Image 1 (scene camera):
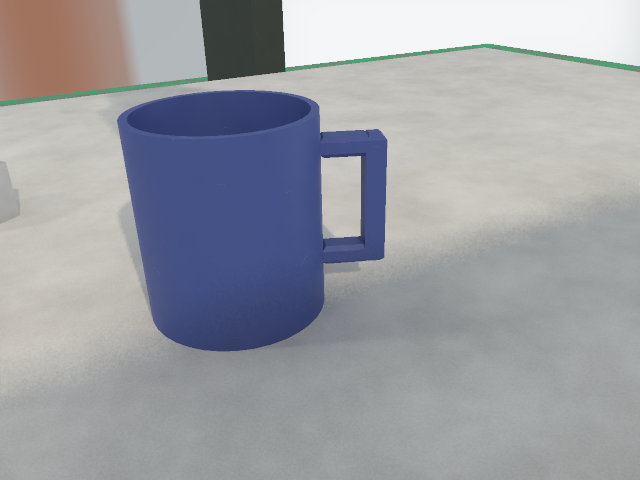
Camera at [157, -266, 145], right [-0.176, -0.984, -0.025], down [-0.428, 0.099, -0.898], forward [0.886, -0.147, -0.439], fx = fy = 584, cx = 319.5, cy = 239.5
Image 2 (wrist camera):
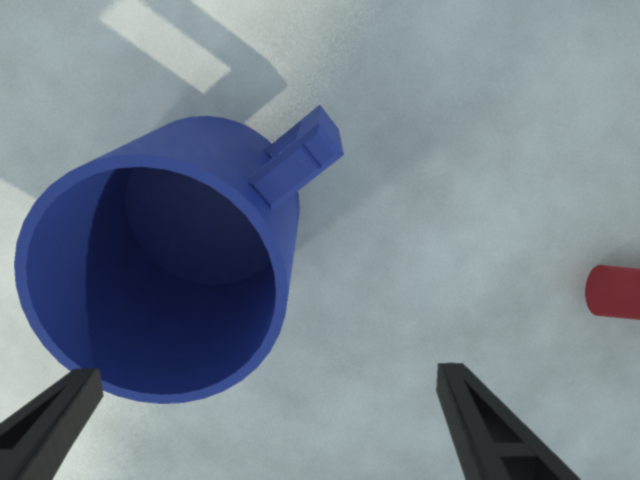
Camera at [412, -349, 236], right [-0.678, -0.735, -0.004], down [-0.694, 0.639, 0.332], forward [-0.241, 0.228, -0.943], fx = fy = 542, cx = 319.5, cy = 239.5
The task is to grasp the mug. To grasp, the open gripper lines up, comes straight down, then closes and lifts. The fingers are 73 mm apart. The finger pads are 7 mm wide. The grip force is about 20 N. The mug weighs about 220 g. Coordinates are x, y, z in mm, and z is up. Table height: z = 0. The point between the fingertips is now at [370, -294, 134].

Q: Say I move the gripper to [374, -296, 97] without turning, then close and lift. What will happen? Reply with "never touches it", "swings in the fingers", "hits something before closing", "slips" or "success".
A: never touches it

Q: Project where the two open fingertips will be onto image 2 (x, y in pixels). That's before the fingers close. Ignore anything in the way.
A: [145, 290] and [405, 286]

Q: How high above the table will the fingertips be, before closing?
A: 97 mm
